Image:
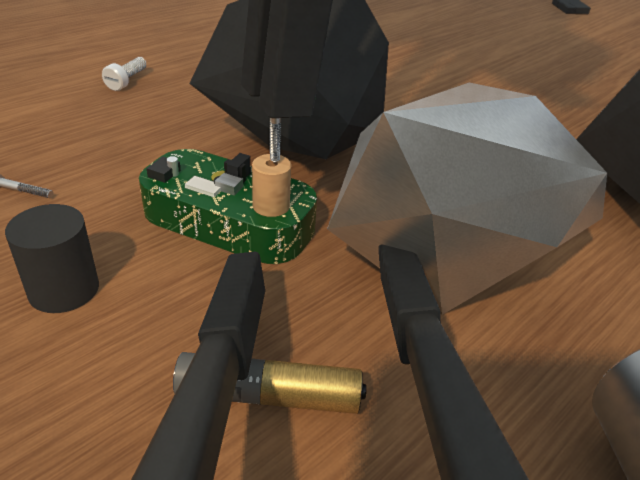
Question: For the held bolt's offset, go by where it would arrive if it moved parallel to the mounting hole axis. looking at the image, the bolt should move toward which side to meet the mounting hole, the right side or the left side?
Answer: the left side
